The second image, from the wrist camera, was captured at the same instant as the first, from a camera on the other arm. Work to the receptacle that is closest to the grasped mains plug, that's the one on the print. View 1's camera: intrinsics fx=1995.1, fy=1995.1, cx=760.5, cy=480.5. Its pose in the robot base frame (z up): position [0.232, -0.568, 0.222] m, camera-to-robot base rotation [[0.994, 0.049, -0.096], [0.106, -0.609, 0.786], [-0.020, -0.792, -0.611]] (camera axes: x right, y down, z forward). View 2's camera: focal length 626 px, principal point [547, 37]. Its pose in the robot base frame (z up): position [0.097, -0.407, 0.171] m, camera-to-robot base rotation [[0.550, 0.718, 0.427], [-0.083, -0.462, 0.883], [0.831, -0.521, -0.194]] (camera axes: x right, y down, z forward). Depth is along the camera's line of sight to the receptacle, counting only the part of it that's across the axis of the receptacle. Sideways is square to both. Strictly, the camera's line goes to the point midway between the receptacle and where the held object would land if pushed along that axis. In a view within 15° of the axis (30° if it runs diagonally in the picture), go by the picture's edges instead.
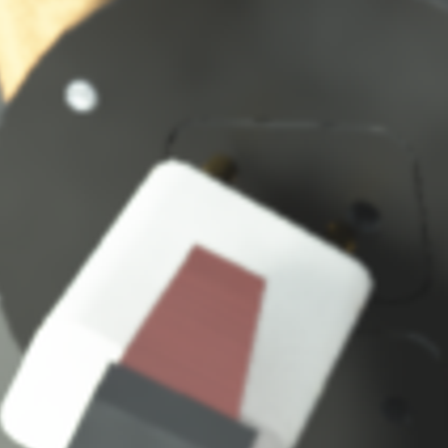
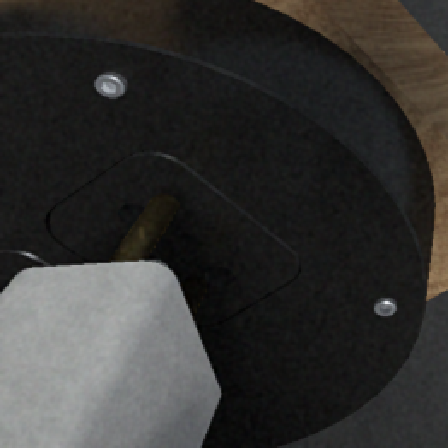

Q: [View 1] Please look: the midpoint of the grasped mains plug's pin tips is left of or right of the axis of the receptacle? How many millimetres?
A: 3.1 mm left

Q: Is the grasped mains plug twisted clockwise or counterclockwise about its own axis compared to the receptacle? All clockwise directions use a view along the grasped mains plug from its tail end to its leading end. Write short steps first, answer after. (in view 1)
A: Across its leading end, its midline runs from [210, 158] to [355, 240]
Matched to the receptacle, that would run from [206, 196] to [361, 202]
So it's rolled about 33° clockwise
Answer: clockwise

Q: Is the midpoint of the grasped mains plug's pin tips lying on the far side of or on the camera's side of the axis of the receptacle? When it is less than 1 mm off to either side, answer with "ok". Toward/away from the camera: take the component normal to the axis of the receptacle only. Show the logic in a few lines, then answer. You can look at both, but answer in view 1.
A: View 1: leading end at [283, 199], receptacle at [301, 213]
View 2: leading end at [182, 243], receptacle at [178, 247]
Let g be the gap along the axis, d the offset away from view 1's camera, and s the offset to the right in view 1
s ≈ -3.1 mm
In view 1 it looks -0.6 mm out along the axis: 0.58 g + 0.81 d + 0.01 s = -0.6
In view 2 it looks 0.2 mm across the axis (right is positive): -0.83 d + 0.56 s = 0.2
Solving: g = 2.3 mm, d = -2.3 mm
Answer: camera's side

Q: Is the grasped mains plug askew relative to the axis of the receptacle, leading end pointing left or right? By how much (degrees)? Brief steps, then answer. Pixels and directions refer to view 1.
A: Leading end at [283, 199]
10 mm back along its center line: [262, 234]
If it were straight, that would be at [262, 234]
The difference has a component of 0.0 px right
At about 7.37 px/mm, that's 0.0 / 7.37 = 0.0 mm
Its tail end leans asin(0.0 / 10) = 0° that way
Answer: 0°
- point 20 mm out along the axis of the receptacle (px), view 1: [259, 286]
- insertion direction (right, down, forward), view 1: [0.11, -0.61, 0.79]
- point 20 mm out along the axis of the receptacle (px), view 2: [120, 348]
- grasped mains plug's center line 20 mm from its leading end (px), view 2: [122, 348]
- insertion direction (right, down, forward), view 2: [-0.08, -0.46, 0.88]
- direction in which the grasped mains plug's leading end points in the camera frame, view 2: [-0.08, -0.46, 0.88]
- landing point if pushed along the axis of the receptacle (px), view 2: [188, 233]
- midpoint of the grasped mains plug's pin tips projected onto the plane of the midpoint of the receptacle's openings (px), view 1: [288, 191]
